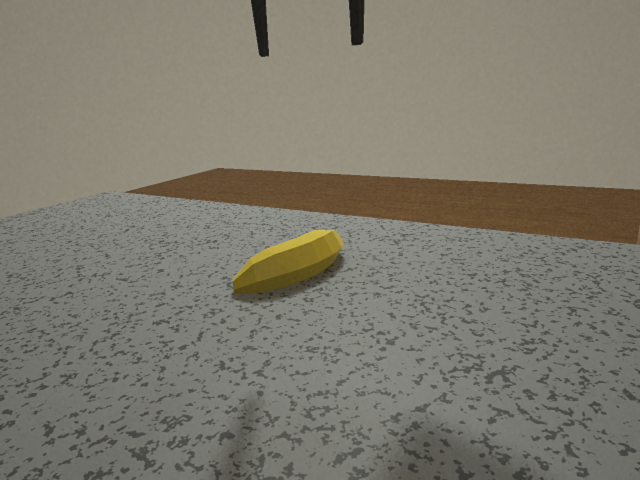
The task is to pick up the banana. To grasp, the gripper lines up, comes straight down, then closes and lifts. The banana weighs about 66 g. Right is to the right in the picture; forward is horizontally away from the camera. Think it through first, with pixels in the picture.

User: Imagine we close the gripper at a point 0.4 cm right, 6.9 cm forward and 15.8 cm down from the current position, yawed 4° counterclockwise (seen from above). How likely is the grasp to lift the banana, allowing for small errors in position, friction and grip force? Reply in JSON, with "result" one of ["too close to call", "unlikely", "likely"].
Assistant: Open fingertips: [293, 244] and [361, 258]
Their height above the table: 1.0 cm
Way in: clear.
The fingers overlap it by 1.9 cm from their tips.
Width at the pads: 3.2 cm
Once gripped, the pads press on it about 10° from head-on.
Weight: about 66 g
Center of mass: [300, 257], 3.1 cm horizontally from the middle of where it's gripped
The pads can hold that.
Answer: {"result": "likely"}
